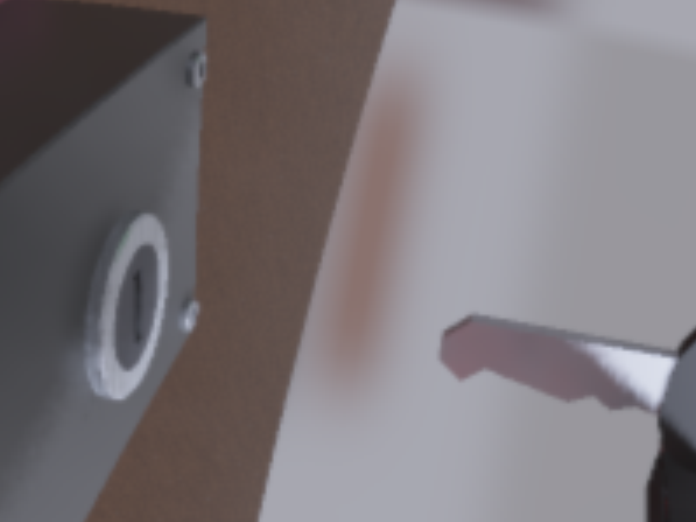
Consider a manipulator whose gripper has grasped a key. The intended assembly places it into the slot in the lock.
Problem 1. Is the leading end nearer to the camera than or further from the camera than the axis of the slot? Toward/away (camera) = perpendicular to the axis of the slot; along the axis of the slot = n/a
further
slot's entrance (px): (137, 307)
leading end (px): (440, 344)
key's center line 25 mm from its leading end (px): (652, 383)
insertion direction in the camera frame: [-0.98, -0.17, -0.10]
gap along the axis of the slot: 36 mm
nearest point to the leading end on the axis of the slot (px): (437, 361)
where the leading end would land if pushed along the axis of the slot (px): (146, 291)
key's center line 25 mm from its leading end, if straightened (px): (652, 382)
